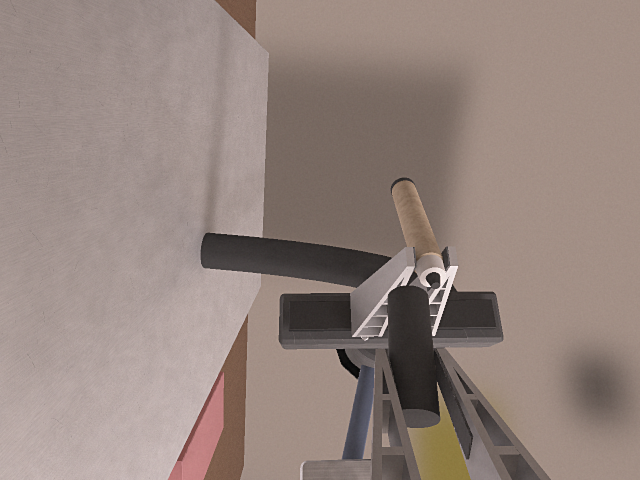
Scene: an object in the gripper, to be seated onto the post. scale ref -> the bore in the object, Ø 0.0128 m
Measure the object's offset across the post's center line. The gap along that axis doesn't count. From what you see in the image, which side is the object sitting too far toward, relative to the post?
The left
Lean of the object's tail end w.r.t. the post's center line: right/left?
Left
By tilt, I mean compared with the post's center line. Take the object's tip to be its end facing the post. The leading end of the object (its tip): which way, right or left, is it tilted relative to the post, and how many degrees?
Right, 9°
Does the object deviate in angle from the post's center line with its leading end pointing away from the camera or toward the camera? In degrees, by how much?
Toward, 8°
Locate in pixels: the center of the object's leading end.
[407, 297]
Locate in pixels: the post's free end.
[435, 285]
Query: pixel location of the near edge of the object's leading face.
[403, 285]
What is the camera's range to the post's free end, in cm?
17.1 cm
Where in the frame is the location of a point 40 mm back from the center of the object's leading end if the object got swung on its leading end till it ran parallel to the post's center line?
[430, 386]
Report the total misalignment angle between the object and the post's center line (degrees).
12°
